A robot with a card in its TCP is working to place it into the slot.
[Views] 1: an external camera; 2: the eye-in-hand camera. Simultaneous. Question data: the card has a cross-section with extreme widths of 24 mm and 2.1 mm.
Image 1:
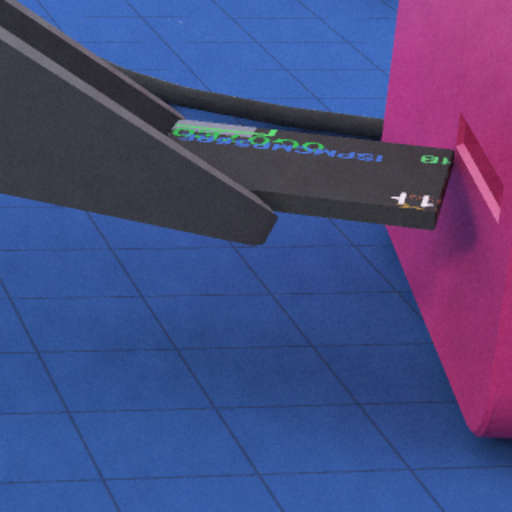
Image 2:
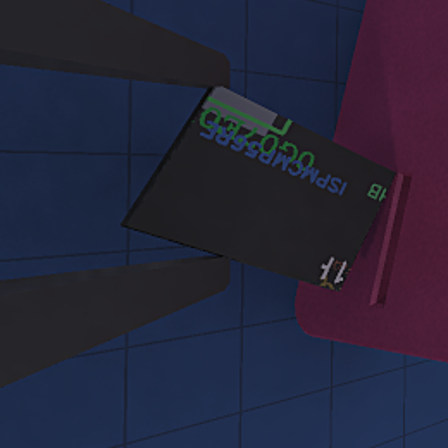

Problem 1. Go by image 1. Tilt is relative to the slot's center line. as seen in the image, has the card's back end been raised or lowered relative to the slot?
it's been raised.
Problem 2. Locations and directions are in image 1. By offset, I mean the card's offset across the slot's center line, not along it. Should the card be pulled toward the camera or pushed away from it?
pulled
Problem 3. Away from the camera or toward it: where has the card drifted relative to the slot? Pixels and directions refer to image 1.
Away from it
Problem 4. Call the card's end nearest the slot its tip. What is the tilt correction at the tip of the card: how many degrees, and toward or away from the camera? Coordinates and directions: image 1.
14° away from the camera
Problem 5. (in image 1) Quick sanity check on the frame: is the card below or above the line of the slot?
Below
